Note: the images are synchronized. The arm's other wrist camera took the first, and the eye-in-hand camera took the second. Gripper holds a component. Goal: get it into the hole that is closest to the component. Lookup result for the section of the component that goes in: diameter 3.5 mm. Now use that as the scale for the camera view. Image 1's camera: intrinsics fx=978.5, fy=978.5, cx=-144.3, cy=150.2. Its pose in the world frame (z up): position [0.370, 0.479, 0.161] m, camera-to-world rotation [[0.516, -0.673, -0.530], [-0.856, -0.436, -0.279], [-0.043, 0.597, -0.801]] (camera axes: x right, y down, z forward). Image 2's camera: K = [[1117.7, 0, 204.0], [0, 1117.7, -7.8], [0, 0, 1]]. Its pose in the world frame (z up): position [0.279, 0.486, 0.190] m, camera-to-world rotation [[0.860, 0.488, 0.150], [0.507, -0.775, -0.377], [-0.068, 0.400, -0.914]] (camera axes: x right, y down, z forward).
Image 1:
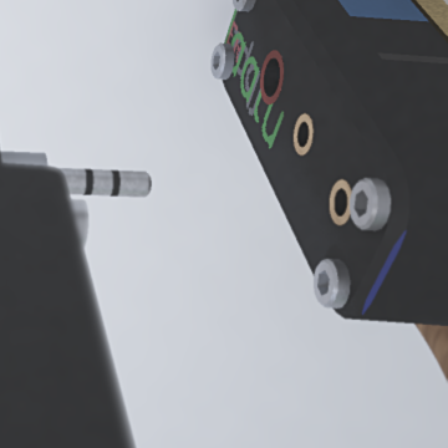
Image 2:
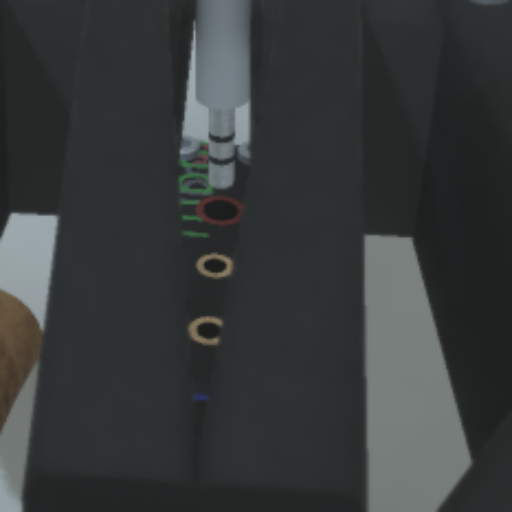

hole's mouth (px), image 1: [340, 202]
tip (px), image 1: [149, 184]
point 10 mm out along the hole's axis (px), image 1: [265, 197]
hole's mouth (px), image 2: [209, 330]
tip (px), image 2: [220, 184]
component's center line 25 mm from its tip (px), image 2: [223, 22]
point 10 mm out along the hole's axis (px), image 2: [212, 276]
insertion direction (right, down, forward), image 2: [-0.05, 0.91, 0.40]
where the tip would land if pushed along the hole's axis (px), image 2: [212, 329]
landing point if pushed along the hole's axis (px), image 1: [341, 198]
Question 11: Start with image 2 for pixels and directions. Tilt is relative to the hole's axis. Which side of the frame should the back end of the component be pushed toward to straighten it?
Right
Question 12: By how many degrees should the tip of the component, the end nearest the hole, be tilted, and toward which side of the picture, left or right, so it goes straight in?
2° to the left
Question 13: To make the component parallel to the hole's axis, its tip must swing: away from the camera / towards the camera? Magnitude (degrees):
0°
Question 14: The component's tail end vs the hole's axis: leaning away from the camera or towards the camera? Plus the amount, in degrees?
0°
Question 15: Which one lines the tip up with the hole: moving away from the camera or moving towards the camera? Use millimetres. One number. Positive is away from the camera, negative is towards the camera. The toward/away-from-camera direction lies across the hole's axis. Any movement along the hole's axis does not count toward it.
0
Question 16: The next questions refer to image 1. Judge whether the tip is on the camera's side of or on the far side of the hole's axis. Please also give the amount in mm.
0 mm
